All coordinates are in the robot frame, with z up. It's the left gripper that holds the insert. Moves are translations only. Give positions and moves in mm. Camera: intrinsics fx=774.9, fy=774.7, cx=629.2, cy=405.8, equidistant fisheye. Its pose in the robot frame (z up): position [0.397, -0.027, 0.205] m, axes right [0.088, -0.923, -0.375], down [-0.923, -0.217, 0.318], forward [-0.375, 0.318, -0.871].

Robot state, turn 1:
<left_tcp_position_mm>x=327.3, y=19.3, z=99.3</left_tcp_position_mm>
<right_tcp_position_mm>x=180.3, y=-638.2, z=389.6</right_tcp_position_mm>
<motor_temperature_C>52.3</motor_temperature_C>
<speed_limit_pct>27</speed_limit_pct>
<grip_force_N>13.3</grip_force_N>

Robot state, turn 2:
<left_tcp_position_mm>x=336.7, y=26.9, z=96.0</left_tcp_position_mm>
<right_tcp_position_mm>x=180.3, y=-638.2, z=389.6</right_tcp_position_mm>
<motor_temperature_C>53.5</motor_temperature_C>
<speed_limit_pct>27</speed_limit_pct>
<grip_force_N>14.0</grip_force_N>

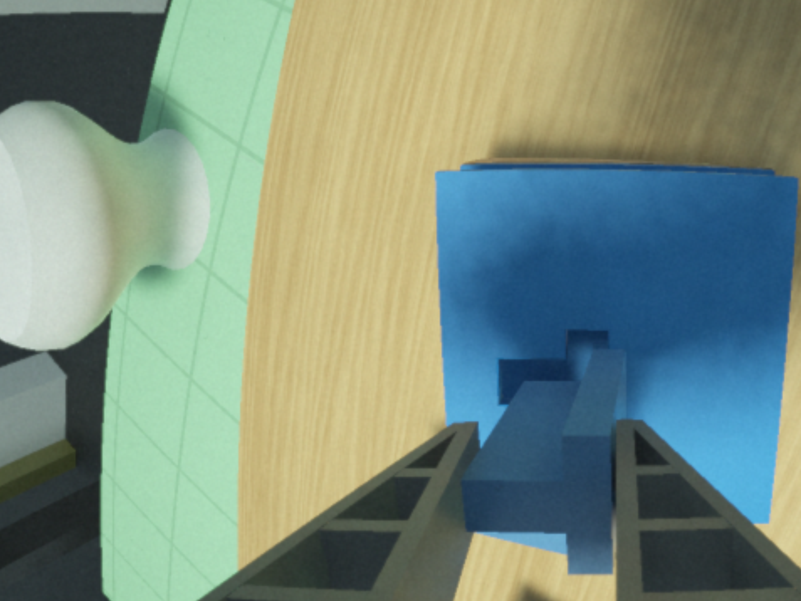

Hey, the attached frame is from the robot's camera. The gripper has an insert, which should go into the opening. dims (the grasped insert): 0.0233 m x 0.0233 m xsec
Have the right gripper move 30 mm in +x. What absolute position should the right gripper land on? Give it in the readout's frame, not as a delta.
x=210.3, y=-638.2, z=389.6

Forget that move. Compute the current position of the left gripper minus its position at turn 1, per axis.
x=9.4, y=7.6, z=-3.3

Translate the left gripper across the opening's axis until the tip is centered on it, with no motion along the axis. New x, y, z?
x=337.9, y=32.3, z=98.2
